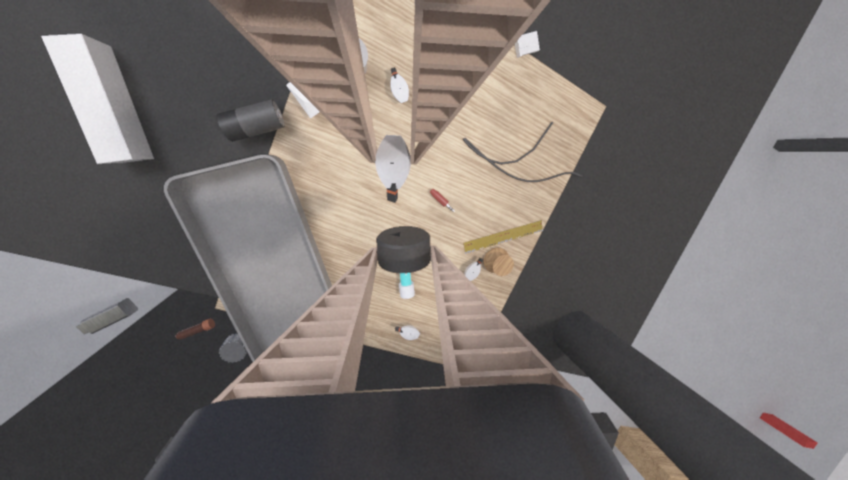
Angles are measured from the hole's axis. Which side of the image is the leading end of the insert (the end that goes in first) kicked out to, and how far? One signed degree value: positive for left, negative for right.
3°
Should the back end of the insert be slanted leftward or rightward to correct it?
It should be slanted leftward.
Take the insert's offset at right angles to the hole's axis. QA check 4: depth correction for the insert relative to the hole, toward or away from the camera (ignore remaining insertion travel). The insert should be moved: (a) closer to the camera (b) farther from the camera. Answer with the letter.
b
